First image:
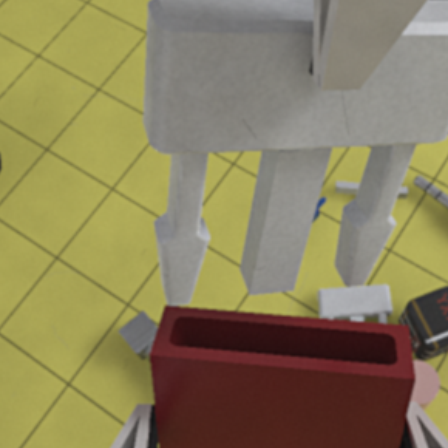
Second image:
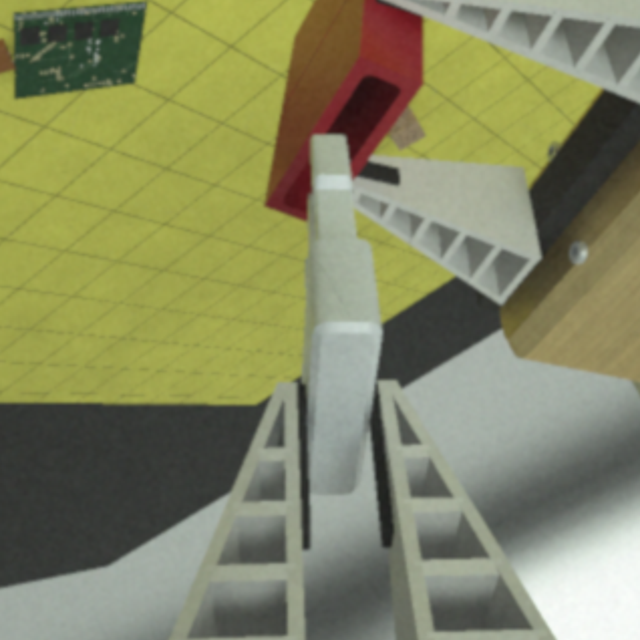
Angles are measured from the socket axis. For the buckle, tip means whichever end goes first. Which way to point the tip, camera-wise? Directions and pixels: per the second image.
Toward the camera.
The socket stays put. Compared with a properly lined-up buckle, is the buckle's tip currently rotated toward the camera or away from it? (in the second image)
The tip is rotated 5.7° away from the camera.
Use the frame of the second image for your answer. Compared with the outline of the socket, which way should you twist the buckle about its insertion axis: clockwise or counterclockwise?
Twist it clockwise.
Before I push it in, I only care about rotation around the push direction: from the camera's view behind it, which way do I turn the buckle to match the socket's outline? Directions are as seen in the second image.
Clockwise
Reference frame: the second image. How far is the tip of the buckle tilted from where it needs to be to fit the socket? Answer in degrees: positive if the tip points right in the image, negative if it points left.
-7.1°
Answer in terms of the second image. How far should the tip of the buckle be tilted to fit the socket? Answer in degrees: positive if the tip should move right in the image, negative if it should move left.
+7.1°
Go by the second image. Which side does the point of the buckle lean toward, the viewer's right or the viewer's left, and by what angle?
The viewer's left, 7.1°
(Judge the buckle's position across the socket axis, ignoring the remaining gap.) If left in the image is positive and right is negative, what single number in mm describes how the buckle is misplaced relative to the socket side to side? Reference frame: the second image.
+1.3 mm
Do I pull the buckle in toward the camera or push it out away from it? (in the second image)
Pull it in toward the camera, 2.9 mm.
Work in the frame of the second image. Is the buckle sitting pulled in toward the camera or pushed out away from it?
Pushed out away from the camera, 2.9 mm.
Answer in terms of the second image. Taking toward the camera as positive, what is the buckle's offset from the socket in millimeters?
-2.9 mm
